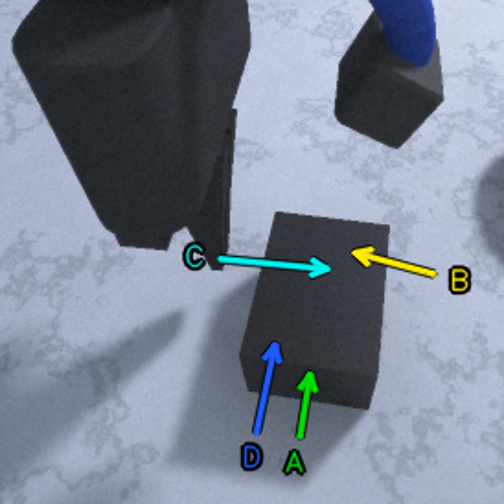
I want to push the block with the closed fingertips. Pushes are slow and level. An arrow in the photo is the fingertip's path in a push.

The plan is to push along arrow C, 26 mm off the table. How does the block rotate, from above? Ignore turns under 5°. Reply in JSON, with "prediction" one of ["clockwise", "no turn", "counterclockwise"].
{"prediction": "clockwise"}
